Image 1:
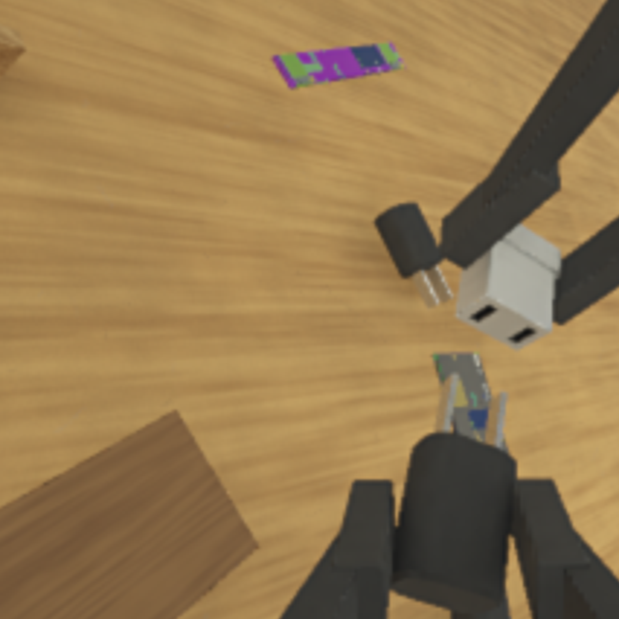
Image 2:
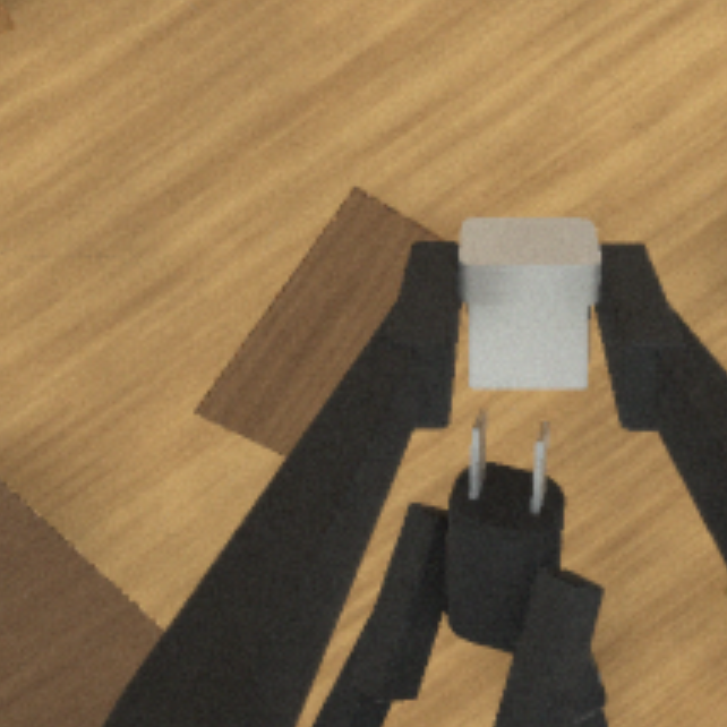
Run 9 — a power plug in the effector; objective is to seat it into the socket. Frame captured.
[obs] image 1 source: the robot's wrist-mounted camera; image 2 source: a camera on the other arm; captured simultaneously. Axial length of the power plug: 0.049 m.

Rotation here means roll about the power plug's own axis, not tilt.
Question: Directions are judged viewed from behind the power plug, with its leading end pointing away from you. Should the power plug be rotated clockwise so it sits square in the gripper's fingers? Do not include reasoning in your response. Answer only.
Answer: No
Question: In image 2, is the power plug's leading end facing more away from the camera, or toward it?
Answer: Toward
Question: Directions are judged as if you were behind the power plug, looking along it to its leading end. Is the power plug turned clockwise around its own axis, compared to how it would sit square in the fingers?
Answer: Yes
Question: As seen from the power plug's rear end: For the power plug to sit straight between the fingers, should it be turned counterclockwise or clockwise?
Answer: Counterclockwise
